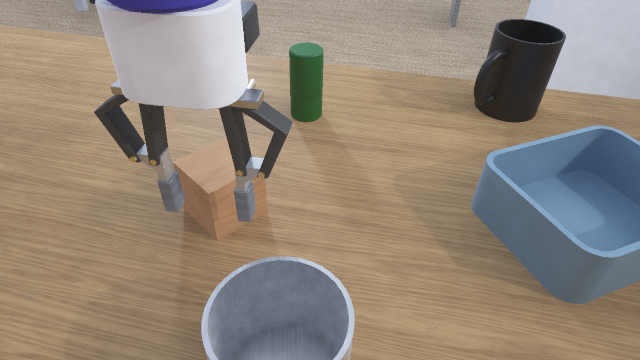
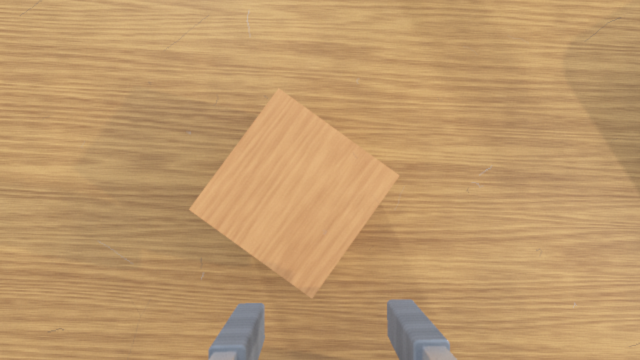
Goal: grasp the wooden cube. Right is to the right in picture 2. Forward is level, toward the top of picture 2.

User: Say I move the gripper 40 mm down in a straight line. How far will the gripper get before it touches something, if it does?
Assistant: All the way
